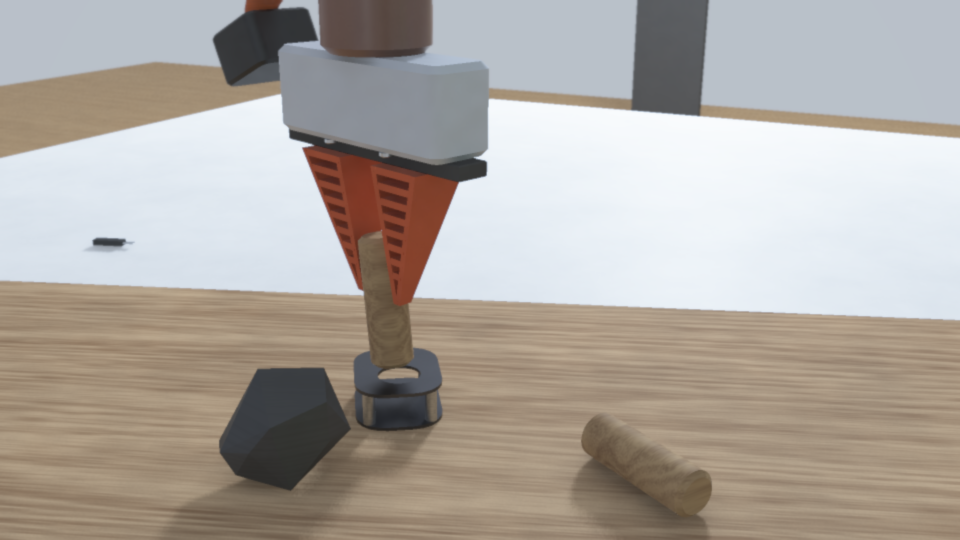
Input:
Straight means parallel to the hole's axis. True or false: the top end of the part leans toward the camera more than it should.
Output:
False

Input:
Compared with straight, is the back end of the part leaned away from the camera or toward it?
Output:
Away from the camera

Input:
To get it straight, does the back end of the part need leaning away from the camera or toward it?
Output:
Toward the camera

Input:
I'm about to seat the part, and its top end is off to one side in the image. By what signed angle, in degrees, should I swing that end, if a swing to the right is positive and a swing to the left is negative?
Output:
4°

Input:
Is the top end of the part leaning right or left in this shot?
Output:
Left.

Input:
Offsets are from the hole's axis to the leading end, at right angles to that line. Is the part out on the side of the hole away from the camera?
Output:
No

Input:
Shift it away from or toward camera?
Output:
Away

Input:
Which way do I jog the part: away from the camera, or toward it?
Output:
away

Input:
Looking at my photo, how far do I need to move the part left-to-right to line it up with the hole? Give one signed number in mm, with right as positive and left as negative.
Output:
+2.5 mm

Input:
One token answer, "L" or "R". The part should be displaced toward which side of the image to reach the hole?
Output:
R

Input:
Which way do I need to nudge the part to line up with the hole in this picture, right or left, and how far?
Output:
Right, 2.5 mm
